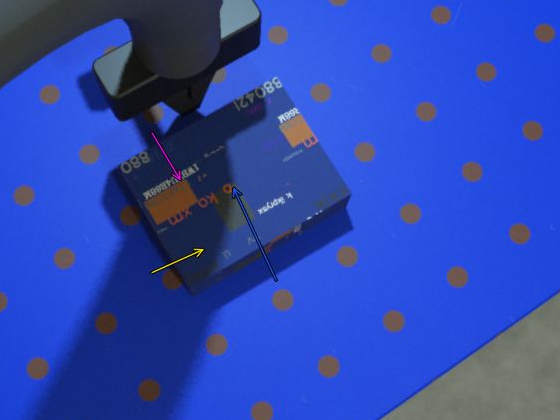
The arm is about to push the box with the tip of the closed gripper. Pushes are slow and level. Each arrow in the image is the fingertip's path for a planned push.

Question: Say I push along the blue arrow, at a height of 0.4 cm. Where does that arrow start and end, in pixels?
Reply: From [276, 280] to [233, 188]

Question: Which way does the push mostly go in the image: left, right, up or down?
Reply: up

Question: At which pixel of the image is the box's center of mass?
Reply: [234, 186]

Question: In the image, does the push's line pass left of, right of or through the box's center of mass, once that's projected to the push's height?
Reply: Through it

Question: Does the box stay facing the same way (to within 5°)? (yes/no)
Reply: yes
